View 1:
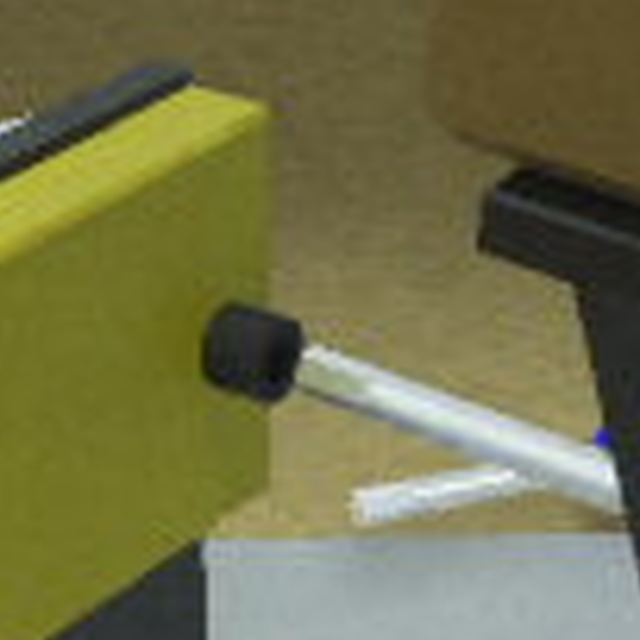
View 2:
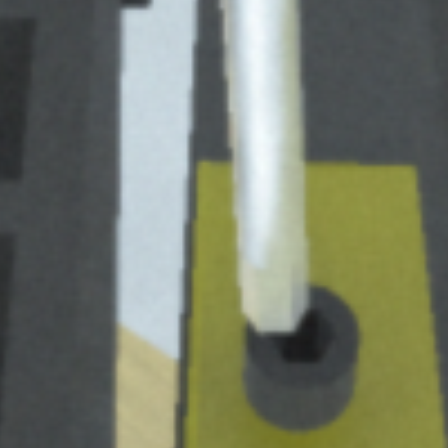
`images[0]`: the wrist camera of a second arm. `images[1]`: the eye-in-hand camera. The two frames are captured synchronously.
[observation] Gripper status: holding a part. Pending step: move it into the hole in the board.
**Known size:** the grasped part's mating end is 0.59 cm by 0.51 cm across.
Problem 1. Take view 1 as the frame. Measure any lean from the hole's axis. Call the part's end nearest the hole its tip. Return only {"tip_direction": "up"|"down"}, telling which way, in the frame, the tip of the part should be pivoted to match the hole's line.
{"tip_direction": "down"}
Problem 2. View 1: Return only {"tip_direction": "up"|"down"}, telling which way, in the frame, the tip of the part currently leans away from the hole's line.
{"tip_direction": "up"}
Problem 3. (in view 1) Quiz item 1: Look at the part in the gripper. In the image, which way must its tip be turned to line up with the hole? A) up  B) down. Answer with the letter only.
B
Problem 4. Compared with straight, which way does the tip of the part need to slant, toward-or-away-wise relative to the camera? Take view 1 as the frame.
Away from the camera
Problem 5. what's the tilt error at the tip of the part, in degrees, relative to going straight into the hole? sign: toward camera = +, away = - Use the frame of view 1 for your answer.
+6°
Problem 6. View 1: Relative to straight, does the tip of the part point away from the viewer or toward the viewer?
toward
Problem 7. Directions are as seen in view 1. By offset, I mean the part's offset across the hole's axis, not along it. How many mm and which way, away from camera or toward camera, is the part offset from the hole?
2.9 mm away from the camera.
